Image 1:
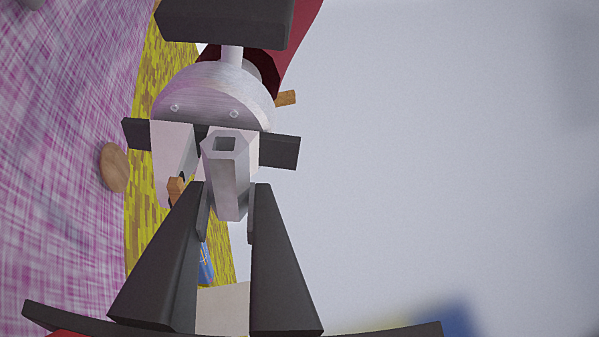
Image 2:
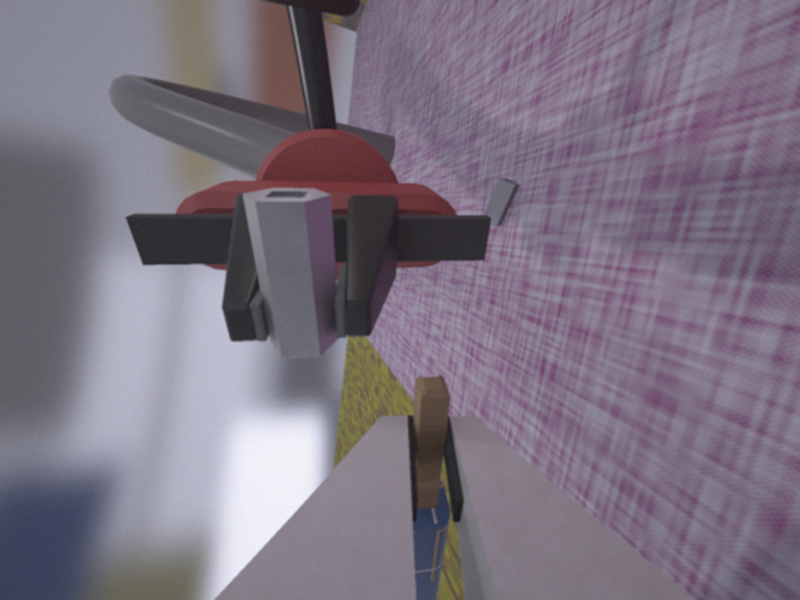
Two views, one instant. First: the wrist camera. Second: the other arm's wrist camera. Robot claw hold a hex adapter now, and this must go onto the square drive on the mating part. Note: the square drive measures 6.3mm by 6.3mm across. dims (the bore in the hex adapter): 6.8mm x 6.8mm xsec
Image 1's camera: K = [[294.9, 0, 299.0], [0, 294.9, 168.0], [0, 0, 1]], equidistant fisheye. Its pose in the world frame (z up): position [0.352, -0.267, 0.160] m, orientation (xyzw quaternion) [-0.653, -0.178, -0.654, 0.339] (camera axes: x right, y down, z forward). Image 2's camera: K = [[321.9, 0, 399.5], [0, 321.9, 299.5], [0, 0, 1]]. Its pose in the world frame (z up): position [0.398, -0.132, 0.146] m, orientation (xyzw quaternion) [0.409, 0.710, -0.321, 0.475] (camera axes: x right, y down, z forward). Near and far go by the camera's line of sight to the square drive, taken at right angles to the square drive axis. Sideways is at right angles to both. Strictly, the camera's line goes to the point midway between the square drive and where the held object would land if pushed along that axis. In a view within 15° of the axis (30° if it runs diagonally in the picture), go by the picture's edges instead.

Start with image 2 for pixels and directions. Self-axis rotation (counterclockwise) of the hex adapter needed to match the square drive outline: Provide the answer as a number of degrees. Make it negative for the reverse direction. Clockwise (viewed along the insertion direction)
0

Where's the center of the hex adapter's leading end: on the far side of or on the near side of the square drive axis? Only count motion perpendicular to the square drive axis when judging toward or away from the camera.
Far side

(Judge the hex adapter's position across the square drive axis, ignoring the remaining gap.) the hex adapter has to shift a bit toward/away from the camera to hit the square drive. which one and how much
toward, 14.7 mm

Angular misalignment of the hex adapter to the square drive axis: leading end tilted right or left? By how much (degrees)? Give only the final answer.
Left, 1°

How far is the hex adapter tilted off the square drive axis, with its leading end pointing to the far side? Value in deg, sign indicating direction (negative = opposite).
0

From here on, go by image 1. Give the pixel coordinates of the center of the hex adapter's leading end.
(230, 207)

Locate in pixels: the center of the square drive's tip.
(173, 180)

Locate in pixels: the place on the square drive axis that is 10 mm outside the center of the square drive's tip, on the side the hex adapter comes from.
(169, 163)

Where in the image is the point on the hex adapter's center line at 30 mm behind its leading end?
(224, 149)

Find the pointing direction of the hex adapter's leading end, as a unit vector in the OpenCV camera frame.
[-0.10, 0.70, 0.71]

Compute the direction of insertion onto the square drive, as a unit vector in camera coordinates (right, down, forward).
[-0.12, 0.70, 0.70]

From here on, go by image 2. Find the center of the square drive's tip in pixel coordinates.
(432, 382)

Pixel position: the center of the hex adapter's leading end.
(305, 340)

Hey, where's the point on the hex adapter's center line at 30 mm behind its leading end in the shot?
(289, 208)

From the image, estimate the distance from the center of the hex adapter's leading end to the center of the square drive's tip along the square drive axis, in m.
0.0021 m

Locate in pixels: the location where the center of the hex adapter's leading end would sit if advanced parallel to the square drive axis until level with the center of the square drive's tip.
(306, 347)

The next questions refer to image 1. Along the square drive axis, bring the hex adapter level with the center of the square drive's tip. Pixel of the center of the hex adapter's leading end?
(231, 210)

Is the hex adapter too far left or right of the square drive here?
right

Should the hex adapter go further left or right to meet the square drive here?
left
